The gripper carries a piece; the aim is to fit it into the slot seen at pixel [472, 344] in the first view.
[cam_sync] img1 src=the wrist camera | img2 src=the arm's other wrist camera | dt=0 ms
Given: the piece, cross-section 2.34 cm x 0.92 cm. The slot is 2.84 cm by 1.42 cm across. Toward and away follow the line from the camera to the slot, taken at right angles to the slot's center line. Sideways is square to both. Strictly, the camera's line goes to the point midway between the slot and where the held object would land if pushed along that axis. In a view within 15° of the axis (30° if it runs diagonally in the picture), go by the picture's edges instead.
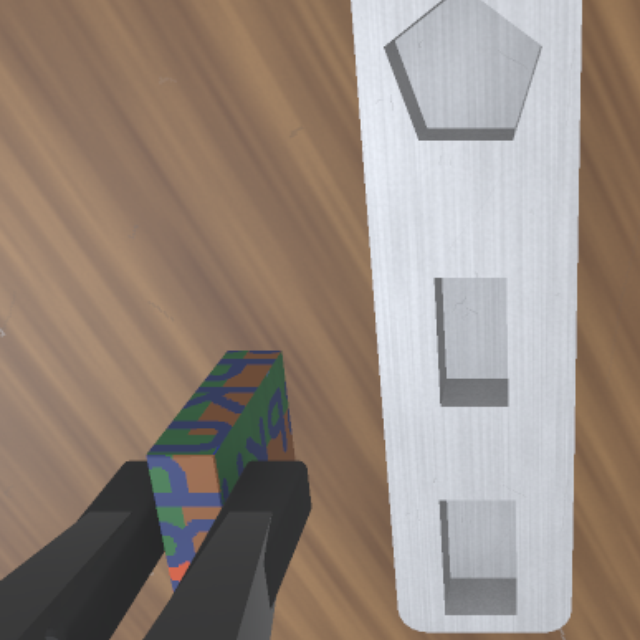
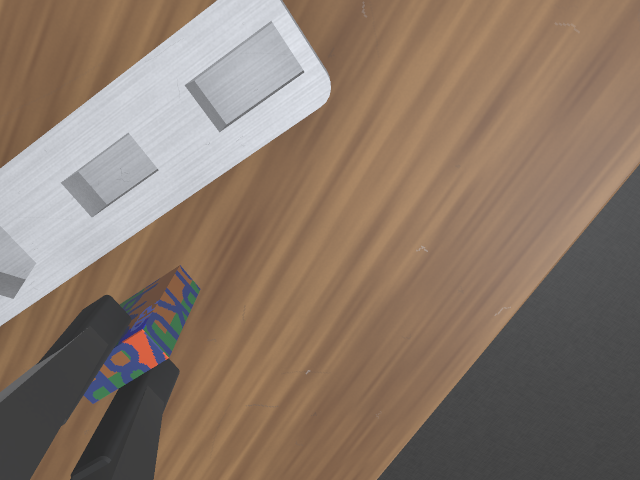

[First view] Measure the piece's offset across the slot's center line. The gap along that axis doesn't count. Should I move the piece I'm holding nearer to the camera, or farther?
I should move it nearer.
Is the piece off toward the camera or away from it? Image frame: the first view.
away
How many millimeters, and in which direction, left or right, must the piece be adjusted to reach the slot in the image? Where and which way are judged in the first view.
31.5 mm, right
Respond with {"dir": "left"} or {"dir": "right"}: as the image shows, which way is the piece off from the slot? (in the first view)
{"dir": "left"}
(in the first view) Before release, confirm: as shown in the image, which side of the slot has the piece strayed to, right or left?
Left
